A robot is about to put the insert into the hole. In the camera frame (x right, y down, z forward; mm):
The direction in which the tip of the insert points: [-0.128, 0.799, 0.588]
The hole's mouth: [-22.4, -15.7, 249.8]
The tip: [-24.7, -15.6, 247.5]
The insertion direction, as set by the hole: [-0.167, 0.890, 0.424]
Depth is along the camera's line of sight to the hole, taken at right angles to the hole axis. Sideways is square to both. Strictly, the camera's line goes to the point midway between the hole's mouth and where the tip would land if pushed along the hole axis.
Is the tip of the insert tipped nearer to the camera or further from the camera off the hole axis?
Further
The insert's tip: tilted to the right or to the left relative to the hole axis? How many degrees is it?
Right, 2 deg
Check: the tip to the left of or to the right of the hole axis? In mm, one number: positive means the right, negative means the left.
-2
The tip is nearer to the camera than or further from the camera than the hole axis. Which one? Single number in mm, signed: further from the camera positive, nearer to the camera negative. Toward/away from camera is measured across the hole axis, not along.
-2
